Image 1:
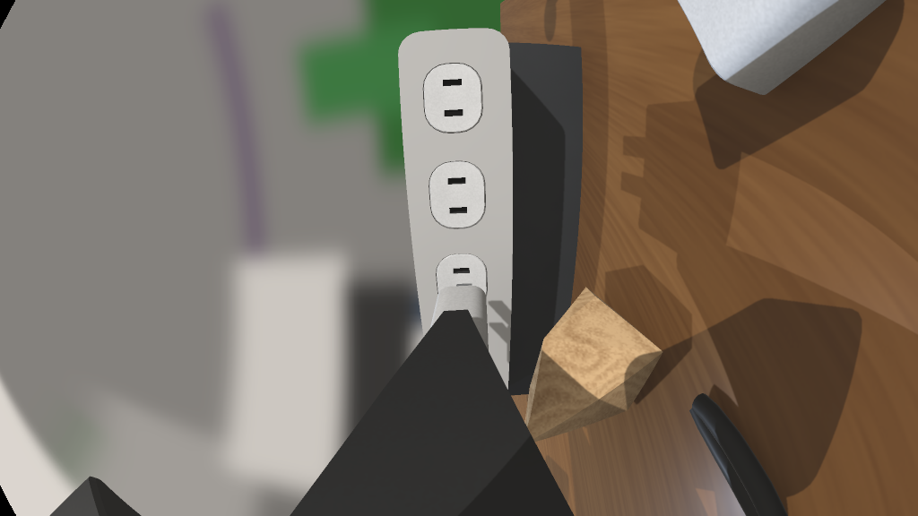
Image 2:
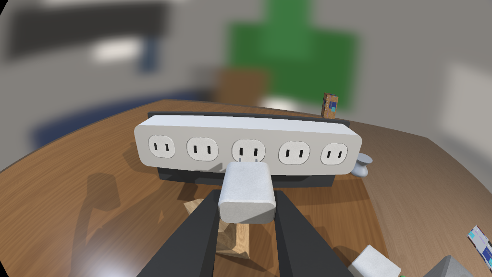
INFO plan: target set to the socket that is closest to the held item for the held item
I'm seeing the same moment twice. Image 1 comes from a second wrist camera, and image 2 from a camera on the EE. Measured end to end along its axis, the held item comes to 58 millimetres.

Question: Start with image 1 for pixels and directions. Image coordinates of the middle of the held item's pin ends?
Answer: [465, 297]

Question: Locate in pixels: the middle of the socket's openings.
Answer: [462, 283]

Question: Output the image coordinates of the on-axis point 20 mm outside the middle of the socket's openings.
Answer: [461, 305]

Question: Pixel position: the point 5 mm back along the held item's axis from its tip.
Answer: [465, 304]

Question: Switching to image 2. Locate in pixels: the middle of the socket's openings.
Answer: [248, 151]

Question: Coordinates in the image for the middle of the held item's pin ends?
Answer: [248, 161]

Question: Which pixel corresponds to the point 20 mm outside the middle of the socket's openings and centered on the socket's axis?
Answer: [248, 163]

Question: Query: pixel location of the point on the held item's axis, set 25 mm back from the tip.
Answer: [247, 179]

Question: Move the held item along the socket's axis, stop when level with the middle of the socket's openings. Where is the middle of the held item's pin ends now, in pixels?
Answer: [248, 153]

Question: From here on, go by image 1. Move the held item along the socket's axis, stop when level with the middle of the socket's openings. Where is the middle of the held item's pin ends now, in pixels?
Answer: [465, 282]

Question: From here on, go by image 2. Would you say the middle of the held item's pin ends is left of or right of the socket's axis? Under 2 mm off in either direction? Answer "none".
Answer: none
